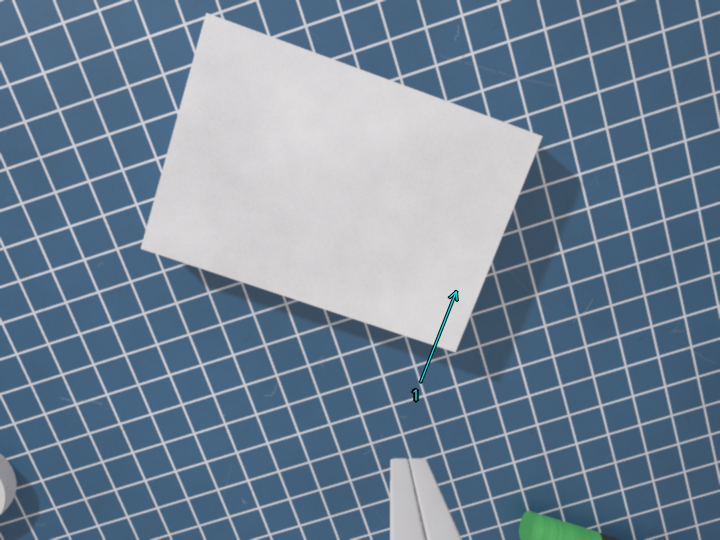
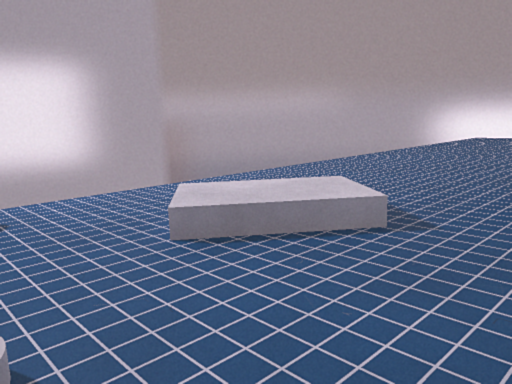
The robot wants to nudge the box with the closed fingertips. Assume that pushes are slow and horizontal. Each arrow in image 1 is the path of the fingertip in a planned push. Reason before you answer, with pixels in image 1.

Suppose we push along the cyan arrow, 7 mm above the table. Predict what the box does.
Center of mass: (339, 190)
Path: (420, 382) to (456, 291)
Looking along the push, its line passes 70 mm right of the center of mass.
Pushing on the right turns it counterclockwise.
Answer: It slides, and turns counterclockwise by about 15° (seen from above).
